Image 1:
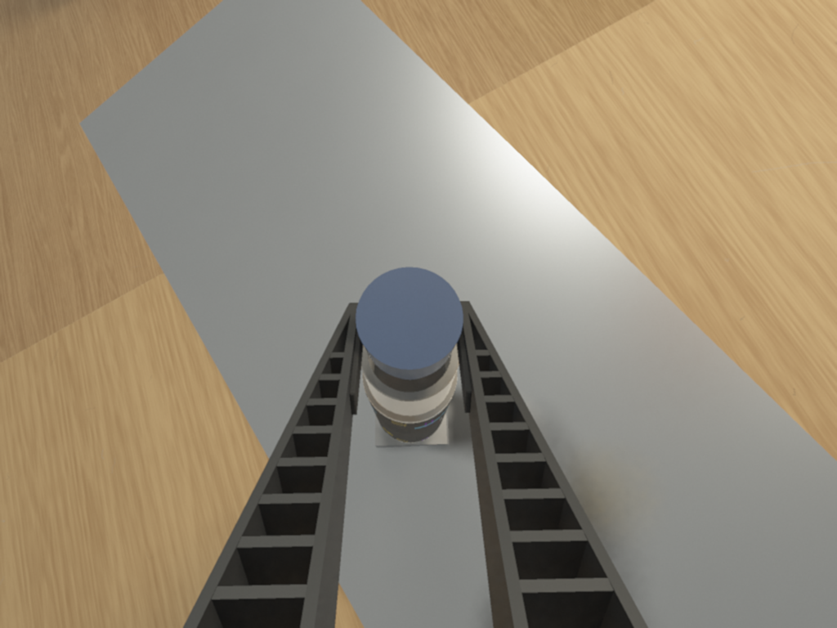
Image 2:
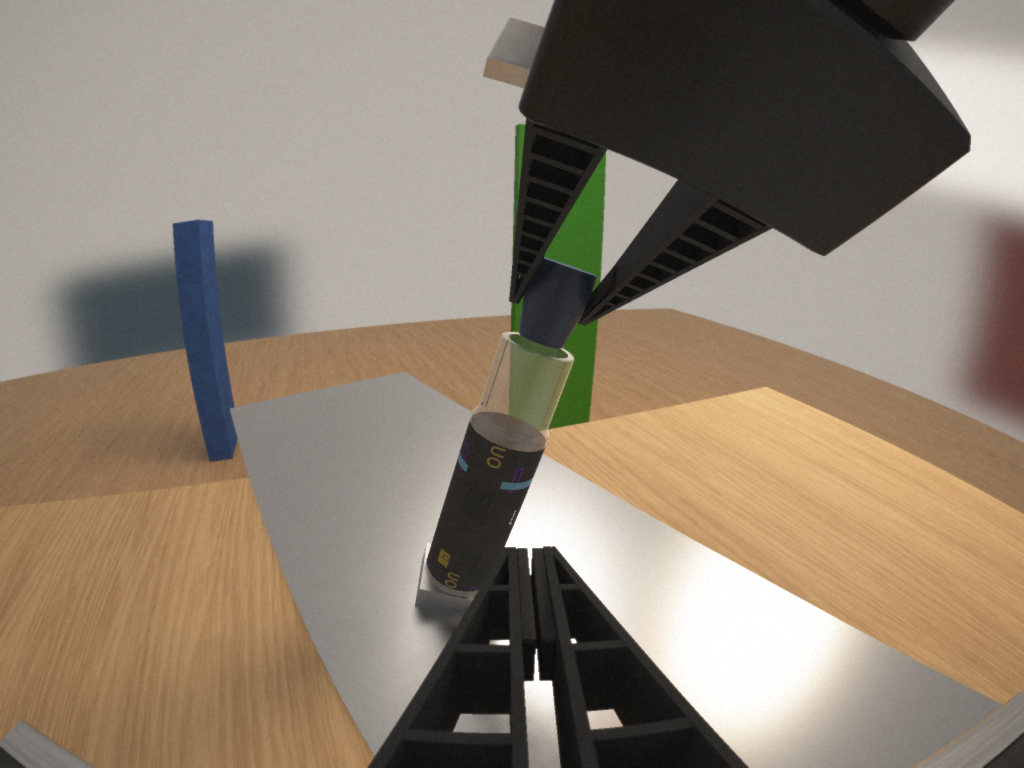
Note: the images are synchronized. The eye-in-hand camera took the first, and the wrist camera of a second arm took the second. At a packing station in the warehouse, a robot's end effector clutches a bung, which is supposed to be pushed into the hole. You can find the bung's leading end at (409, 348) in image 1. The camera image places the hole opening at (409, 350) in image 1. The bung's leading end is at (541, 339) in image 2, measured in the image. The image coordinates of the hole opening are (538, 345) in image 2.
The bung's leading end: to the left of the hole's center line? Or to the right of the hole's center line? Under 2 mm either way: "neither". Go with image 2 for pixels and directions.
neither

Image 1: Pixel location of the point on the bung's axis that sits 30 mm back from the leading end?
(409, 318)

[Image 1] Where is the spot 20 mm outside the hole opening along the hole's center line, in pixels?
(409, 332)

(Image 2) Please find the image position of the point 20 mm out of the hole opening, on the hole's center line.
(554, 298)

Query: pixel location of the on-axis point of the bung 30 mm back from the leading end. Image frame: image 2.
(565, 268)

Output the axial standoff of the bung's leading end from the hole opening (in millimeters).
2.7 mm

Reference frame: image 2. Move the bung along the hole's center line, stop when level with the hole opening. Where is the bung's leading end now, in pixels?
(538, 345)

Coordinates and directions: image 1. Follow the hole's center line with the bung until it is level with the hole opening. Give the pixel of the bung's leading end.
(410, 350)

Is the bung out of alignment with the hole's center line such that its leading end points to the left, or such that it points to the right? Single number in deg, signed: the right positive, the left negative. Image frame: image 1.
0
